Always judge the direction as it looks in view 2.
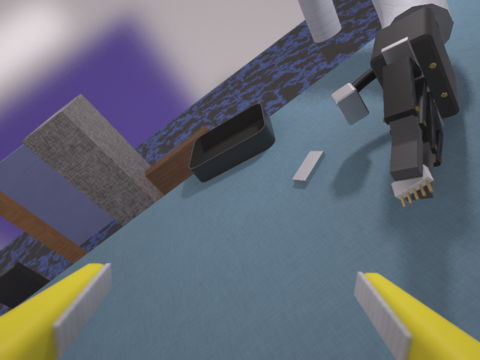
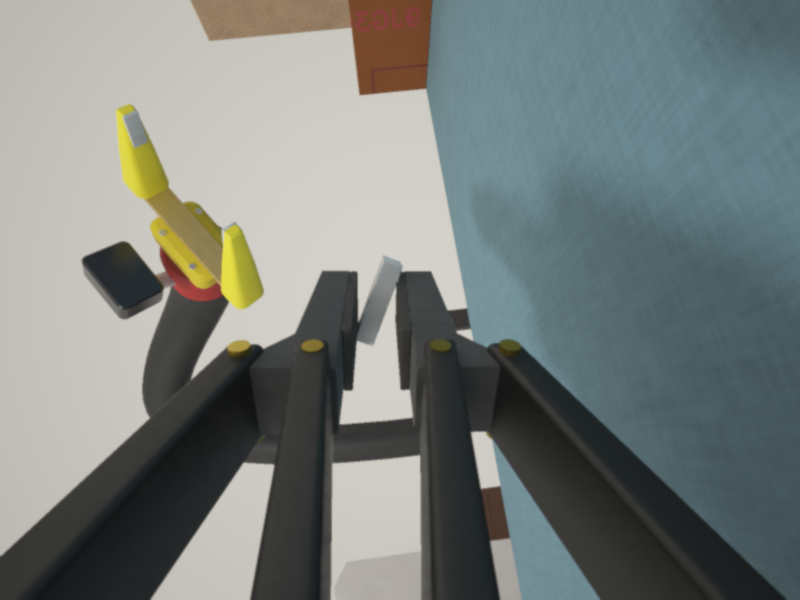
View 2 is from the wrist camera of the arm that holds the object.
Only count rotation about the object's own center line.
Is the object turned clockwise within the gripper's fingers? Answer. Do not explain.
Yes

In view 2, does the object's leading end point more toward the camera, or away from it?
Away

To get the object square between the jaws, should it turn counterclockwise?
Yes
